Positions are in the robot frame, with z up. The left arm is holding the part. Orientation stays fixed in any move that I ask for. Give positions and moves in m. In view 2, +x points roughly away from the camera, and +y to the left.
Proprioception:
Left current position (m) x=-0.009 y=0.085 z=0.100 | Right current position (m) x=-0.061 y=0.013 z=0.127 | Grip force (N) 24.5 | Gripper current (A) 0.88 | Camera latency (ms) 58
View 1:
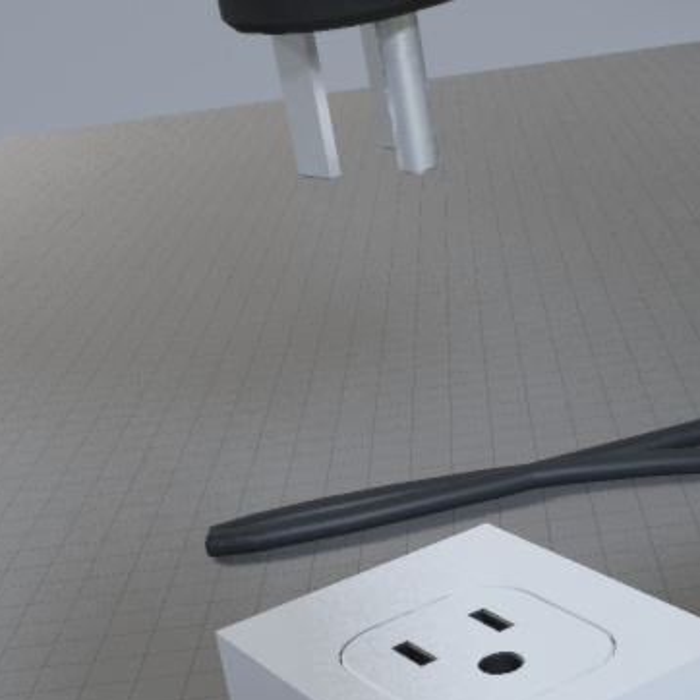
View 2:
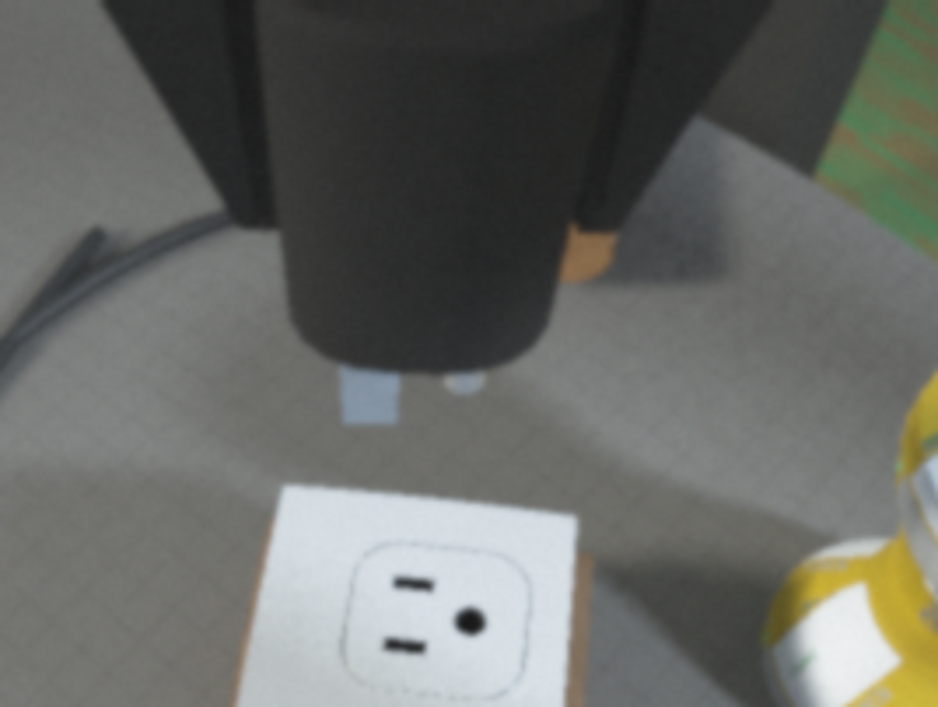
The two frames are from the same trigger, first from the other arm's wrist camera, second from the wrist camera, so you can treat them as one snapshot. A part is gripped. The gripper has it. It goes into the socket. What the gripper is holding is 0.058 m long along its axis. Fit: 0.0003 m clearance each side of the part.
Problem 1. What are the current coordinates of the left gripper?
x=-0.009 y=0.085 z=0.100
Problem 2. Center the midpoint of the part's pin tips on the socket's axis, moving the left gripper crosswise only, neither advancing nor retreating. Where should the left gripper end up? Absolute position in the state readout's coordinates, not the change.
x=-0.010 y=0.080 z=0.100
